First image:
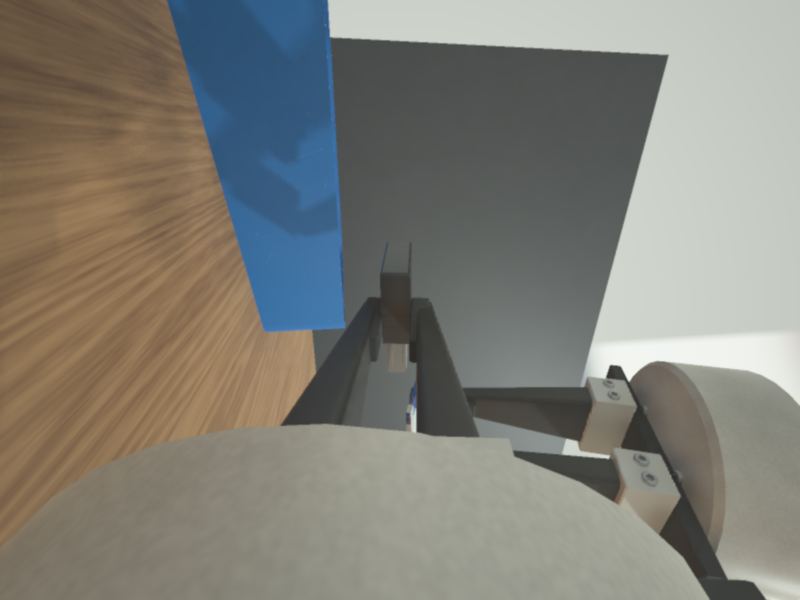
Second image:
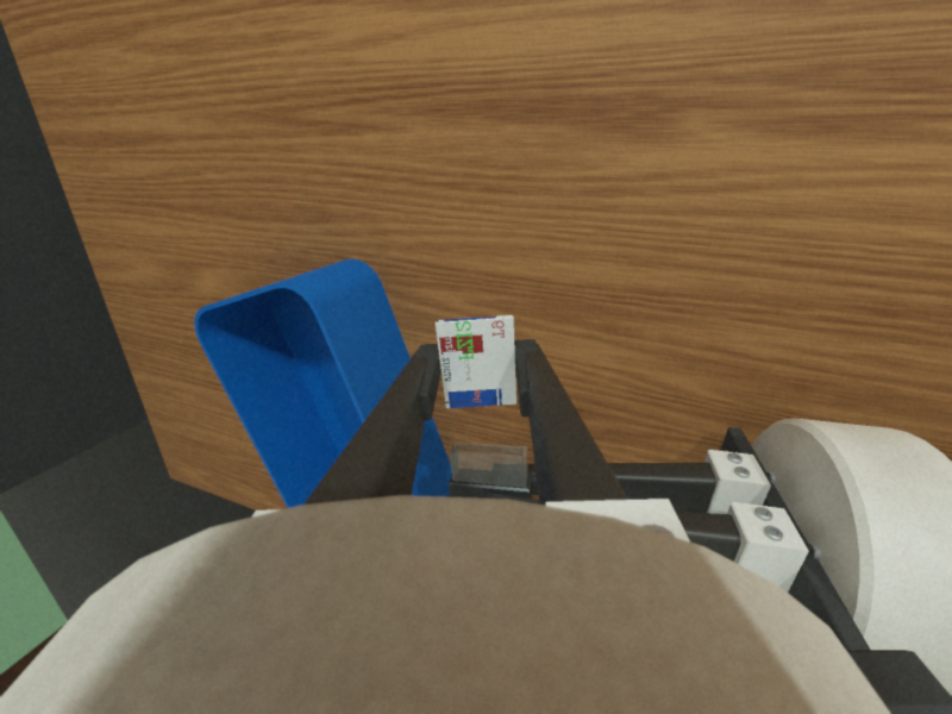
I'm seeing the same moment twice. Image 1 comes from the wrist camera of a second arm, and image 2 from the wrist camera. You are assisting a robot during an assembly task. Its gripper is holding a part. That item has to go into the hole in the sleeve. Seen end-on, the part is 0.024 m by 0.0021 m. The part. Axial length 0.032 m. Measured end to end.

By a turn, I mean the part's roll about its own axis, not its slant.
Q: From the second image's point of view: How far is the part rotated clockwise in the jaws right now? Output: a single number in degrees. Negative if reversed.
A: -1
